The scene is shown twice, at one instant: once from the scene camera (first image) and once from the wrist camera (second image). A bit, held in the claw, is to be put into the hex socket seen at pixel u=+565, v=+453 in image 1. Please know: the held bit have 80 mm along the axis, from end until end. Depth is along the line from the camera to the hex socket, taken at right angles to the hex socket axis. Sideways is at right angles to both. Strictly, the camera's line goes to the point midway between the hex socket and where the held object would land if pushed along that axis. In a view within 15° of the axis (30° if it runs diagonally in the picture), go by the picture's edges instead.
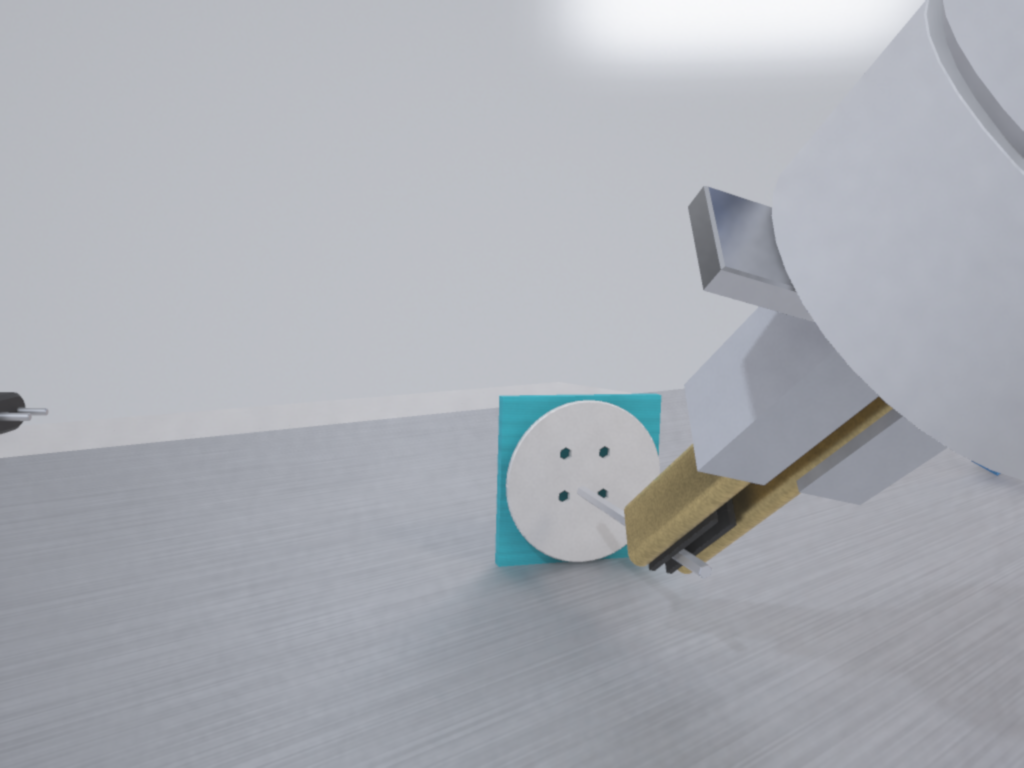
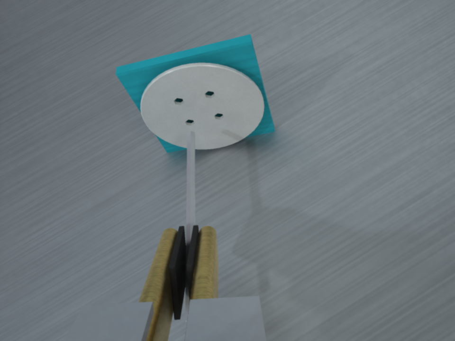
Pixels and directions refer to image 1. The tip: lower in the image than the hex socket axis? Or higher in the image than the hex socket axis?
lower
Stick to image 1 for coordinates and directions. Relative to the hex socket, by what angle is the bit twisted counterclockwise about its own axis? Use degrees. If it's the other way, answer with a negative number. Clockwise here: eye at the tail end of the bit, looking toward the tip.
-13
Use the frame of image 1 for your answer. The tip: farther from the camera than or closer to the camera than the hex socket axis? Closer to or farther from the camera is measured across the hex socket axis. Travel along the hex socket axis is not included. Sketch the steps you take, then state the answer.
Image 1: tip at (581, 491), hex socket at (565, 453)
Image 2: tip at (191, 133), hex socket at (178, 101)
Let g be the gap along the axis, d the offset away from image 1's camera, and s the offset downward in image 1
s ≈ 7.7 mm
In image 1 it looks 10.3 mm out along the axis: 0.4 g + 0.92 d - 0.03 s = 10.3
In image 2 it looks 13.4 mm out along the axis: 0.72 g + 0.12 d + 0.68 s = 13.4
Solving: g = 10.2 mm, d = 7.0 mm
Answer: farther
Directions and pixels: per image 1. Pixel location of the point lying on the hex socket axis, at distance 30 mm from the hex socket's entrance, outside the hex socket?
(601, 473)
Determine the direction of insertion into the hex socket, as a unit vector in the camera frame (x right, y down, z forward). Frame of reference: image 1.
[-0.29, -0.12, 0.95]
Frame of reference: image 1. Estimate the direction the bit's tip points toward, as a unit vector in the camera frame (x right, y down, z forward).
[-0.29, -0.12, 0.95]
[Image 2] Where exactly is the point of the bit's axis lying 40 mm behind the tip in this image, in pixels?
(190, 214)
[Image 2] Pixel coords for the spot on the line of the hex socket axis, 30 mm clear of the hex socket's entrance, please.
(177, 157)
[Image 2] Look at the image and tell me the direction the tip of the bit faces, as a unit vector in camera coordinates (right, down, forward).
[-0.05, -0.83, 0.56]
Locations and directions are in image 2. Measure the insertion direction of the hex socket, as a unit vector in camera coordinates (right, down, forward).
[-0.04, -0.83, 0.56]
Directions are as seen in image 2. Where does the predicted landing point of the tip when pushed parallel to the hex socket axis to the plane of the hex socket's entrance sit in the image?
(191, 115)
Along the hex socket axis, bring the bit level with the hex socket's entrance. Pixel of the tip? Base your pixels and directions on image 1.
(570, 483)
